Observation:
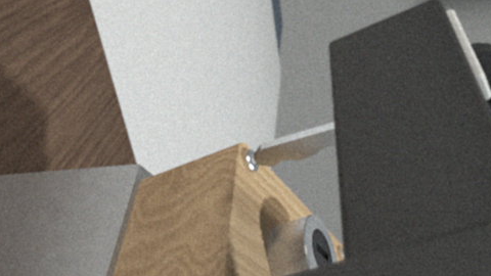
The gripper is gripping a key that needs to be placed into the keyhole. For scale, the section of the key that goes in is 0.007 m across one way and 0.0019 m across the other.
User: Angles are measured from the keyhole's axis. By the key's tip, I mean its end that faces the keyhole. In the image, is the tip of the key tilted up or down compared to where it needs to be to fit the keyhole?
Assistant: up
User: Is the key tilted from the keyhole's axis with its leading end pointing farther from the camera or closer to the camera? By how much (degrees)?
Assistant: 4 degrees closer
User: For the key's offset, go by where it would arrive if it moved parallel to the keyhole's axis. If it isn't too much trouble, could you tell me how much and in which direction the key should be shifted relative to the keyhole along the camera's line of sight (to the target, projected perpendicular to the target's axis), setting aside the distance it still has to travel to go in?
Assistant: 28 mm away from the camera
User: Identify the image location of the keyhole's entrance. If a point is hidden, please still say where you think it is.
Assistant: (322, 252)
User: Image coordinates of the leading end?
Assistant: (255, 159)
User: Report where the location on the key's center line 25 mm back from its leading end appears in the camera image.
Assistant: (356, 130)
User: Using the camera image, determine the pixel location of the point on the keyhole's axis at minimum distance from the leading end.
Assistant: (328, 250)
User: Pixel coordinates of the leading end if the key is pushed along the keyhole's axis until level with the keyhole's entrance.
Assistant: (249, 161)
